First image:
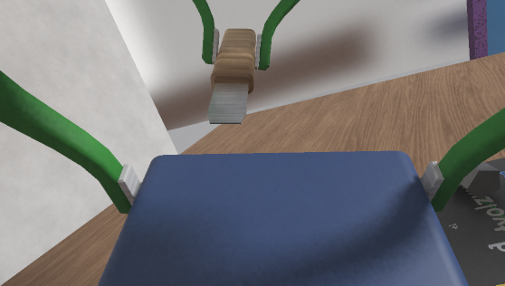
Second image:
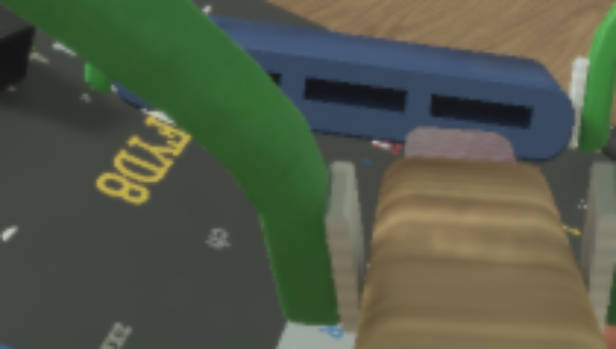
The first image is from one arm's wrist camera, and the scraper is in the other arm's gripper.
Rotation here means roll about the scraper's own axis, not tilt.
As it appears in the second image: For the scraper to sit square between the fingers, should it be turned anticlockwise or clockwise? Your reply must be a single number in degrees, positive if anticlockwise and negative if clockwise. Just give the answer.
4.6
